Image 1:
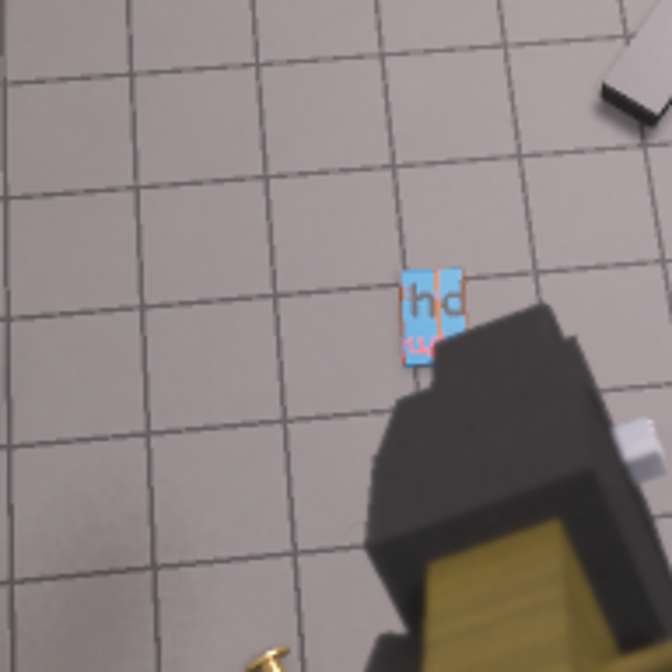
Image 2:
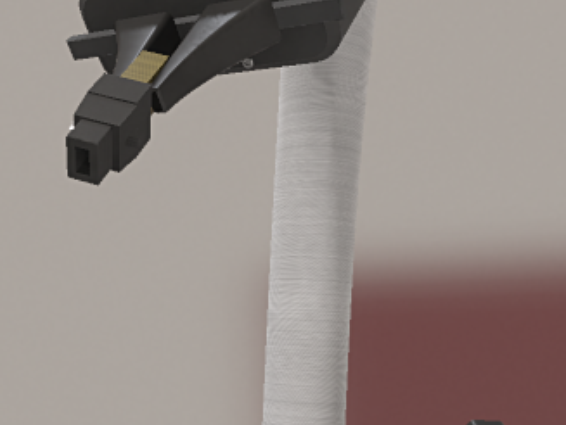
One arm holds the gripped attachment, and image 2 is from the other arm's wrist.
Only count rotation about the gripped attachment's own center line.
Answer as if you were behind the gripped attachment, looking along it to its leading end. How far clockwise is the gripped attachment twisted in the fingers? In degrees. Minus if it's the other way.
-22

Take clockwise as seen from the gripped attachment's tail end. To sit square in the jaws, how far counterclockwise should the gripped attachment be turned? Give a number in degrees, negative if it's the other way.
-22

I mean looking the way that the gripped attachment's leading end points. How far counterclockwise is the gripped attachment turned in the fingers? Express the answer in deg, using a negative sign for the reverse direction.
+22
